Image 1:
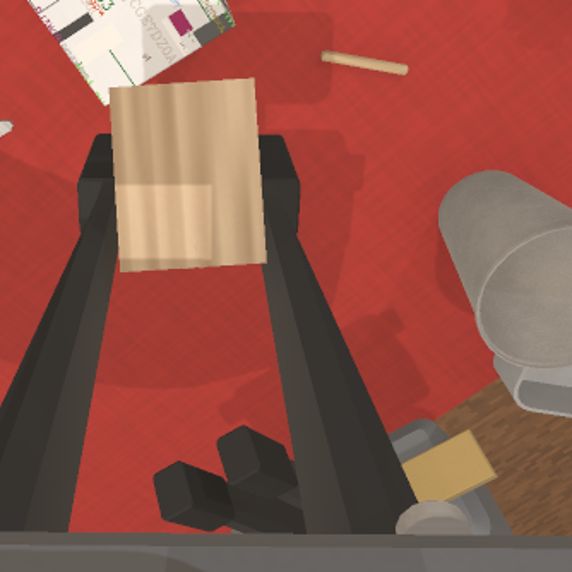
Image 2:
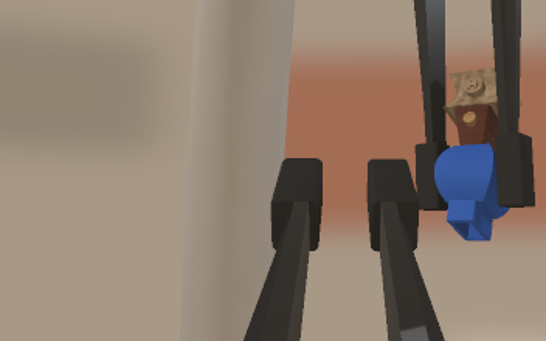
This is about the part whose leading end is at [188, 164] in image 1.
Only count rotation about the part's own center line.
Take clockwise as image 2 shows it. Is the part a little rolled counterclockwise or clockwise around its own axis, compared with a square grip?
clockwise
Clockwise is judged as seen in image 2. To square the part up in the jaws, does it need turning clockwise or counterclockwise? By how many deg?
counterclockwise, 4.0 degrees
